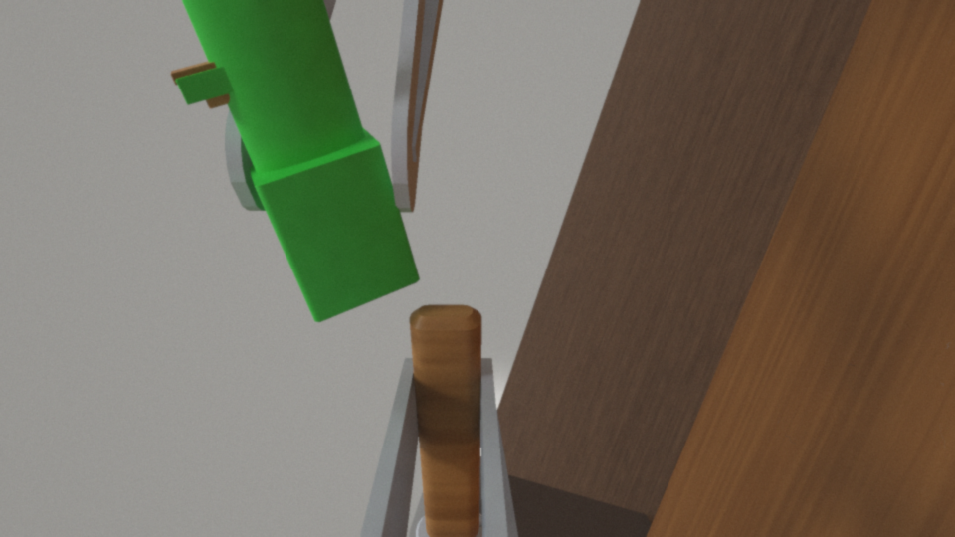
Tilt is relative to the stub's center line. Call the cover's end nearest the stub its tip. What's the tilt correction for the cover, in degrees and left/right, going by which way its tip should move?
10.6° left
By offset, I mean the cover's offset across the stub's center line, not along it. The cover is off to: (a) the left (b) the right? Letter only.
a
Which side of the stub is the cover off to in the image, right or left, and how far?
Left, 13 mm
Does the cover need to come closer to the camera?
Yes.
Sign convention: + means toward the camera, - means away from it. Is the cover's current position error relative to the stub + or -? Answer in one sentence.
The error is -.
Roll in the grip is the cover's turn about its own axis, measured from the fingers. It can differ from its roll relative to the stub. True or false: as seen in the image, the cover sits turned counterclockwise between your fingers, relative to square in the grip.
True
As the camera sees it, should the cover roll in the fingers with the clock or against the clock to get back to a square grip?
with the clock
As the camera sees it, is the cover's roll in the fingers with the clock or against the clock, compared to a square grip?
against the clock
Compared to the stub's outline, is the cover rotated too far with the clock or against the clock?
against
